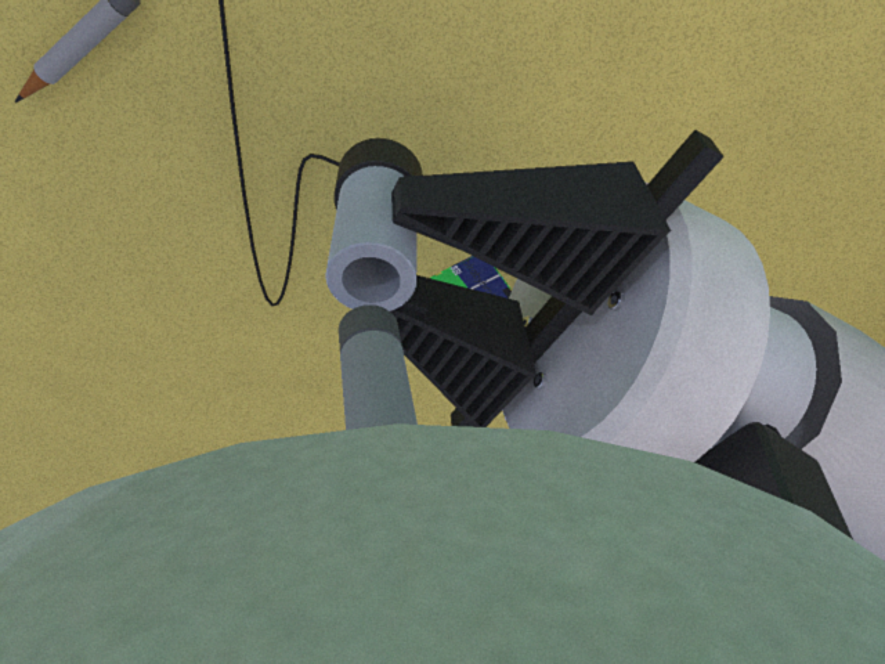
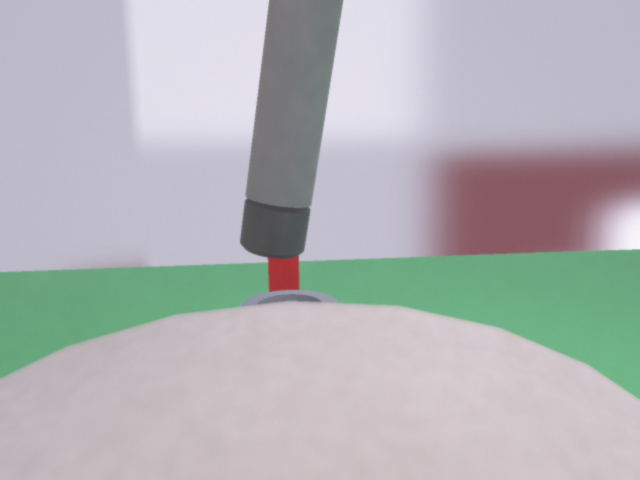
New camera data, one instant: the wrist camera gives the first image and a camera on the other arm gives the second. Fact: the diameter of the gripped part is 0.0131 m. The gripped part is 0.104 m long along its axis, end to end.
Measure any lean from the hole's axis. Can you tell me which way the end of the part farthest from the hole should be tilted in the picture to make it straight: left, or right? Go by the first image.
Left
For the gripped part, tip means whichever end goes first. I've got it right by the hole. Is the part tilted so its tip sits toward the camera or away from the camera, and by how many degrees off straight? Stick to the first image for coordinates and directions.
Tip away from the camera, 7°
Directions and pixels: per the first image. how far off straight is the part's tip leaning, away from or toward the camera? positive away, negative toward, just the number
+7°
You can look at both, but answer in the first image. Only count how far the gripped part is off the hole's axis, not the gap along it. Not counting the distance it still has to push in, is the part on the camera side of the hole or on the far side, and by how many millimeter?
On the far side, 3.5 mm.
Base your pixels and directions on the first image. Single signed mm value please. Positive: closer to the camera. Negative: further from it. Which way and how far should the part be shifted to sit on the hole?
3.5
